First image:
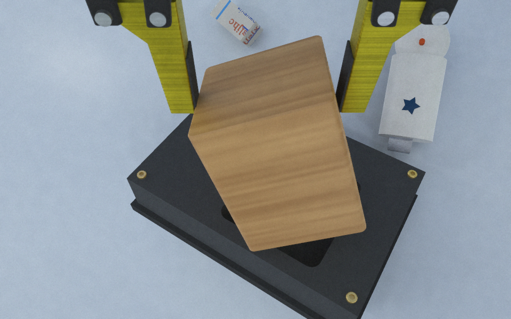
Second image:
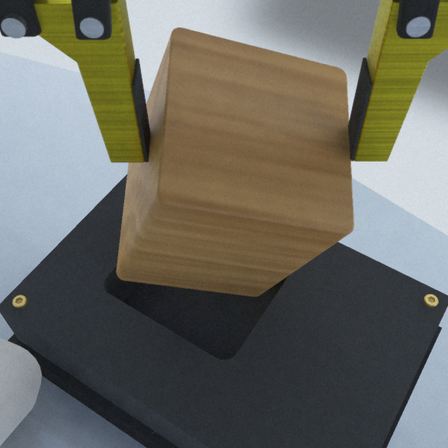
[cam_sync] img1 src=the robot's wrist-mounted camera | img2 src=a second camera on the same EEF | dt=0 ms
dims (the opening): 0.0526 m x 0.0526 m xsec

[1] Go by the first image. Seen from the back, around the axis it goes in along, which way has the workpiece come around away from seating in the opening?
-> Counterclockwise
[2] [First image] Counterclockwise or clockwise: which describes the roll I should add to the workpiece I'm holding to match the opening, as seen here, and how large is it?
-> Clockwise, 33°.
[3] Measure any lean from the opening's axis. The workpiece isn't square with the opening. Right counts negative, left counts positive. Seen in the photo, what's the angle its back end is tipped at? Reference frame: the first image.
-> 21°
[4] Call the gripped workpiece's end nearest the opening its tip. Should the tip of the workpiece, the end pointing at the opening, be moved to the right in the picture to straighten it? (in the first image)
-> No
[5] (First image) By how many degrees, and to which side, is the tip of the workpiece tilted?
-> 21° to the right
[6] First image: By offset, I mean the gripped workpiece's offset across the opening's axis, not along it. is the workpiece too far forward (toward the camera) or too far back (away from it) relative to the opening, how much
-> too far forward, 8.2 mm
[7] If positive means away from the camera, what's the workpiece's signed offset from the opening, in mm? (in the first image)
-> -8.2 mm
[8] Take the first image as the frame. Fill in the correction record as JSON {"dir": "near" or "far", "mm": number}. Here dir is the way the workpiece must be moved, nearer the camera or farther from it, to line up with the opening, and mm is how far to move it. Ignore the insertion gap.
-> {"dir": "far", "mm": 8.2}
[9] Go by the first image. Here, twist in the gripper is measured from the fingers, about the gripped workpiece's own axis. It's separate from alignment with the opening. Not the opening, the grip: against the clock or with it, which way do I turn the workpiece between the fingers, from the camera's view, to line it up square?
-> against
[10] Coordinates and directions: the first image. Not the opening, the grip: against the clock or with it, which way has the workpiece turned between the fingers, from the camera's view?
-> with
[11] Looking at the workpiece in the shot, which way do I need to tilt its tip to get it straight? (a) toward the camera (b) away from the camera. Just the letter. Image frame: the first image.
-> b
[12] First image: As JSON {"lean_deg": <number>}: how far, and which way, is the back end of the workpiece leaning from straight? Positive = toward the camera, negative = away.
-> {"lean_deg": -10}
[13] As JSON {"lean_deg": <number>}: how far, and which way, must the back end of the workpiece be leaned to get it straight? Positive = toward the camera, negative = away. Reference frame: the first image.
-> {"lean_deg": 10}
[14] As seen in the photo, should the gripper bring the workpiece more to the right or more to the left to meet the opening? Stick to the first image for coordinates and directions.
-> It should bring it more to the left.
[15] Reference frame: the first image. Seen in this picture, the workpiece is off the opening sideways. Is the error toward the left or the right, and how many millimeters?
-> Toward the right, 4.9 mm
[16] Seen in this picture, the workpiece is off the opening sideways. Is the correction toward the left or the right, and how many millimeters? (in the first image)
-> Toward the left, 4.9 mm
